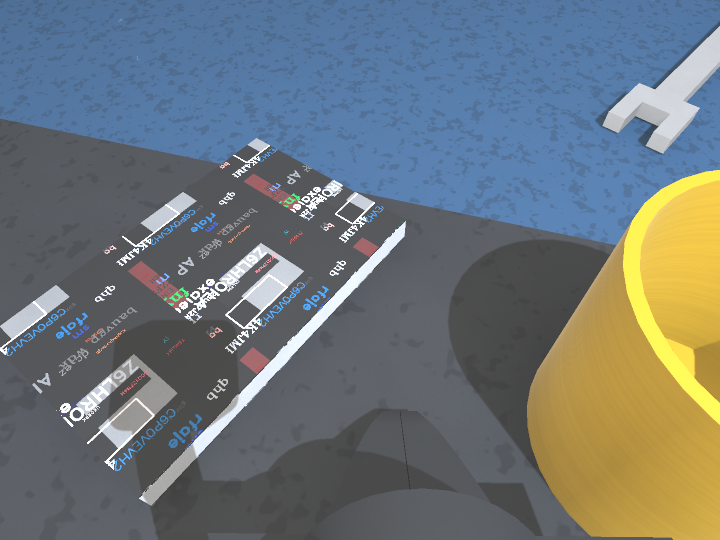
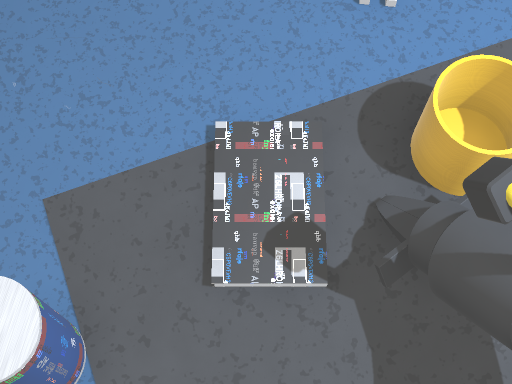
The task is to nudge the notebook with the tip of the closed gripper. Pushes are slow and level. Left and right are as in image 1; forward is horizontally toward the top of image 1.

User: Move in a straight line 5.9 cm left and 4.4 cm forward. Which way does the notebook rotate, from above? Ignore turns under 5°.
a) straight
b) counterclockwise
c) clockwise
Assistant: a

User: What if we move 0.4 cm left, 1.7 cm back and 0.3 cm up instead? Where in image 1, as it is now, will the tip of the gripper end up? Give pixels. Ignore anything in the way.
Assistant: (391, 464)

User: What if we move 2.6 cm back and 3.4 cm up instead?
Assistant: (411, 470)

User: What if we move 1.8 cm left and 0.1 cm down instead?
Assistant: (346, 417)
